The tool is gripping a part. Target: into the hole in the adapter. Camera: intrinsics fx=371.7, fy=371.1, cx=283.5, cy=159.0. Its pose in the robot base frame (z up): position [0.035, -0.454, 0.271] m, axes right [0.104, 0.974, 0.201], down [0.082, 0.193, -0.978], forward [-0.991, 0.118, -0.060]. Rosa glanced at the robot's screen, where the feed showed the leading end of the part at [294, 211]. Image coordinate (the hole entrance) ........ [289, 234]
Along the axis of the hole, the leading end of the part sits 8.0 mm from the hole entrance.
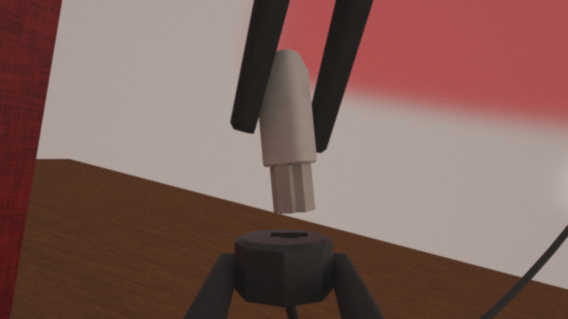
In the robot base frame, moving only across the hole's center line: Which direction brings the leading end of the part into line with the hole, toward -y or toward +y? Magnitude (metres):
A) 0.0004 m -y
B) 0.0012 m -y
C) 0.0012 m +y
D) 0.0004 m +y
B
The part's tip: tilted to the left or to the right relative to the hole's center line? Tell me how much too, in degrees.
right, 5°
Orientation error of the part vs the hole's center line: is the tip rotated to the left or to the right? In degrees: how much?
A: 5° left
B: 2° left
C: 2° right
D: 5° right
D
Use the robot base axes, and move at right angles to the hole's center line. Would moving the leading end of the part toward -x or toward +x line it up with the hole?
-x
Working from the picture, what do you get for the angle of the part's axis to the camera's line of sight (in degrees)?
84°
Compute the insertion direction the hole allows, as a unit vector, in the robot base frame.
[0.10, 0.19, -0.98]
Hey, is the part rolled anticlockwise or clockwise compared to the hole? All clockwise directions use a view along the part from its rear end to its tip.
clockwise
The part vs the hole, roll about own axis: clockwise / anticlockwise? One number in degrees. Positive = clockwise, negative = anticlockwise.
31
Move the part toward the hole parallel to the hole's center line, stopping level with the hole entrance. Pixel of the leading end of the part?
[294, 236]
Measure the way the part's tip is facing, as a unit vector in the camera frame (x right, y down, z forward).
[0.09, 0.99, -0.04]
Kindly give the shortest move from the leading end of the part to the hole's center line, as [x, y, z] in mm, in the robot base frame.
[-3.7, -1.2, -0.6]
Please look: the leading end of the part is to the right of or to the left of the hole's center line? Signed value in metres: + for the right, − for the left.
0.0018
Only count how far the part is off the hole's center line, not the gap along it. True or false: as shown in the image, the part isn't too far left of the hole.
True
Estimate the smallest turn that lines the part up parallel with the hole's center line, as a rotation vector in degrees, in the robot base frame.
[-5, 2, 0]
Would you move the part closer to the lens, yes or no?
No
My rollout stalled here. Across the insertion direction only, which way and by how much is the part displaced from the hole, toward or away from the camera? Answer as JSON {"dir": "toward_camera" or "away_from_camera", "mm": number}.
{"dir": "toward_camera", "mm": 3.5}
